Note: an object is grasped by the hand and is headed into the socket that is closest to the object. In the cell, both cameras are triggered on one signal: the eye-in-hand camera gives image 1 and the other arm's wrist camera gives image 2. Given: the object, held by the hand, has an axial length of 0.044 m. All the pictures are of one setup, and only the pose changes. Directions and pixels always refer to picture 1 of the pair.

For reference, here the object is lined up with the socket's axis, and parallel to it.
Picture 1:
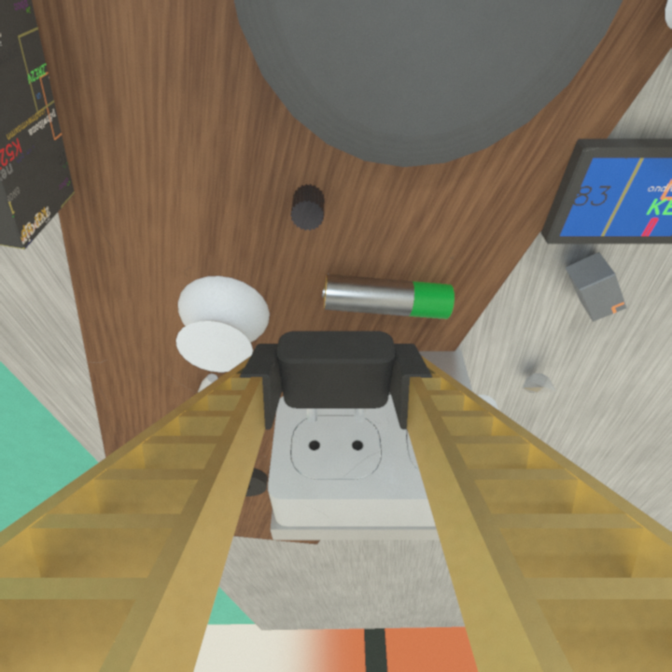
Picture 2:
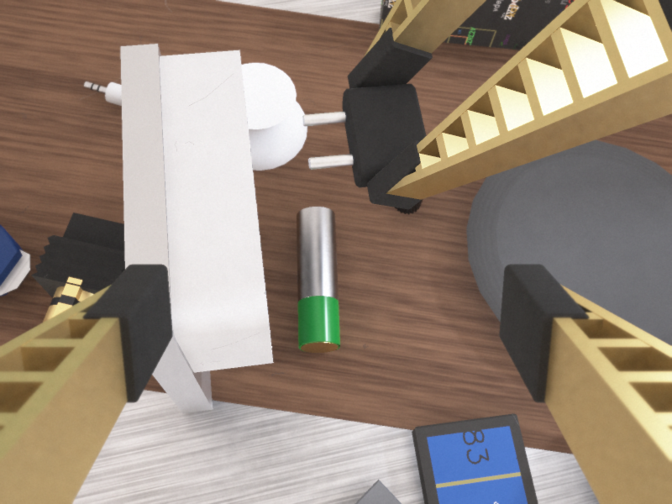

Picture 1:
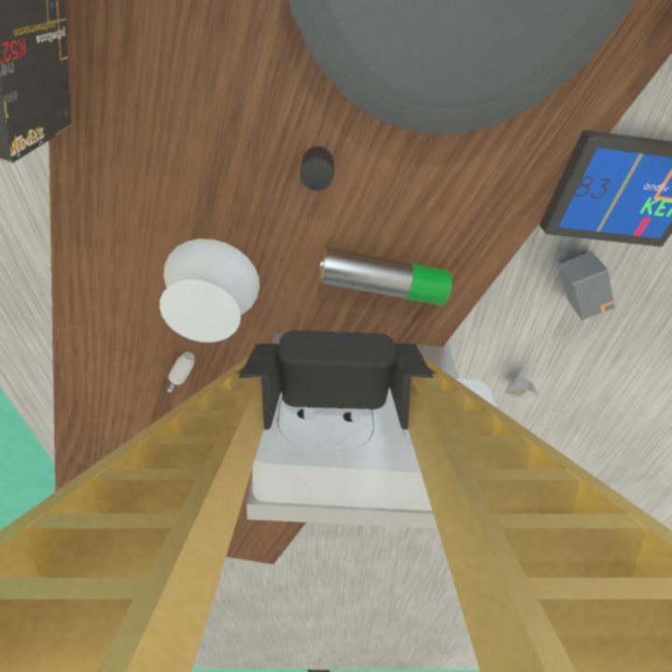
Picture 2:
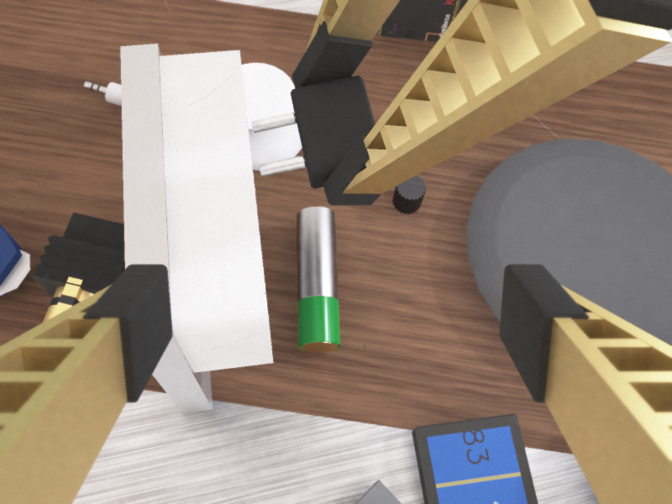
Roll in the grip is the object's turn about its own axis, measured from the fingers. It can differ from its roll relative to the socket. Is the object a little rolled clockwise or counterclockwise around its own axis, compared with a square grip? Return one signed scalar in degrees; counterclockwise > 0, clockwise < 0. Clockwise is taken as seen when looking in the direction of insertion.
0

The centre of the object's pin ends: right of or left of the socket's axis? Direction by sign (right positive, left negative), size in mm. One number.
2.6

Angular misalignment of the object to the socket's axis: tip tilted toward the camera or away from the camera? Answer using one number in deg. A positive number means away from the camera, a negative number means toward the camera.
7

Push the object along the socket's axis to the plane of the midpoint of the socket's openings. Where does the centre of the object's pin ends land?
(331, 420)

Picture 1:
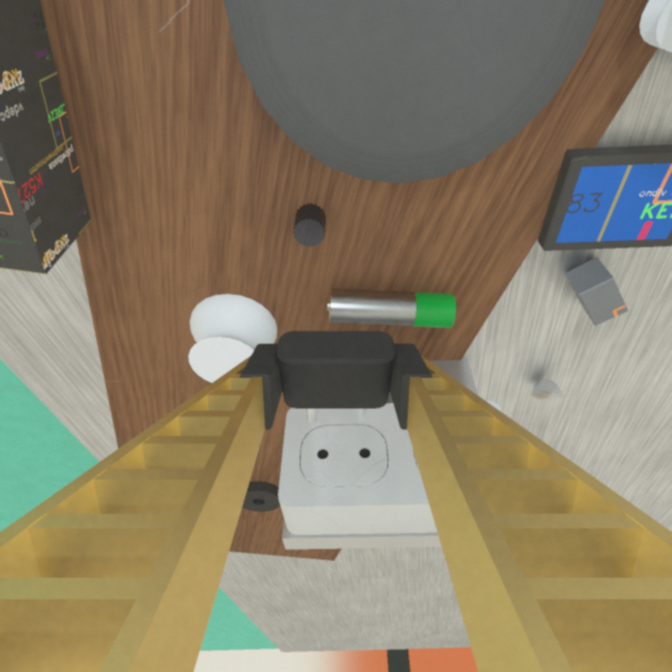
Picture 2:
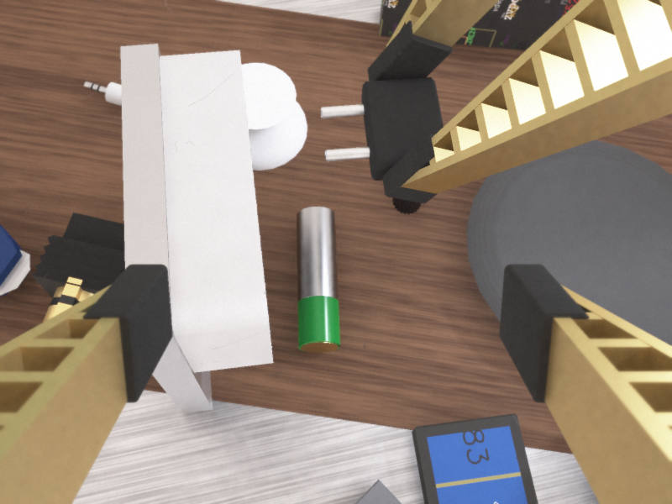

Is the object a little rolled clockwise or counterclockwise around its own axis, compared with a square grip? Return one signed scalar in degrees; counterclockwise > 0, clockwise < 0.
0

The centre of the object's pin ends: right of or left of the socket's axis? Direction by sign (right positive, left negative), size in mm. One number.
-2.3

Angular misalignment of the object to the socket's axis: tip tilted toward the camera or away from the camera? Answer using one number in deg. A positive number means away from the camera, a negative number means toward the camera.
2

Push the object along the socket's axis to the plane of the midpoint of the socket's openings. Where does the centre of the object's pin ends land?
(338, 455)
